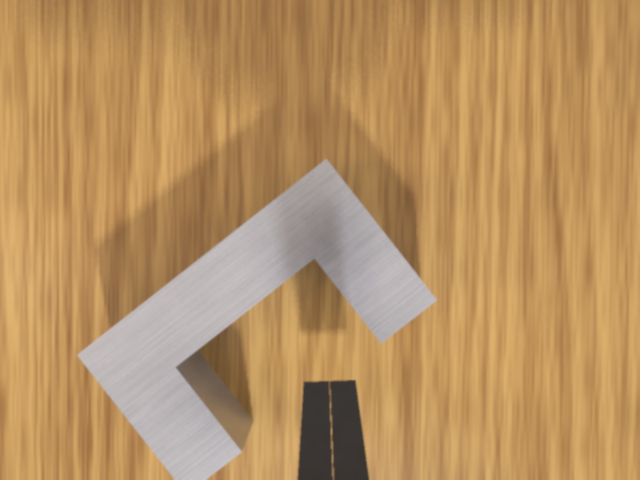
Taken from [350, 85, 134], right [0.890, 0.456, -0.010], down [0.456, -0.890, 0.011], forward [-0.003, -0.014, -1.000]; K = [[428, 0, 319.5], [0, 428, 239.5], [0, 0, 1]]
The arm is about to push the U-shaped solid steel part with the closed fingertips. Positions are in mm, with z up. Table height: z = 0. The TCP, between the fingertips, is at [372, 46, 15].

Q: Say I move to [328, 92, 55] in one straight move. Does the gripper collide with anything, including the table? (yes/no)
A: no

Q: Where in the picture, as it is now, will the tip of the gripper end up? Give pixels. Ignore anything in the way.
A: [237, 149]

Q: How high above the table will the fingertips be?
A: 55 mm
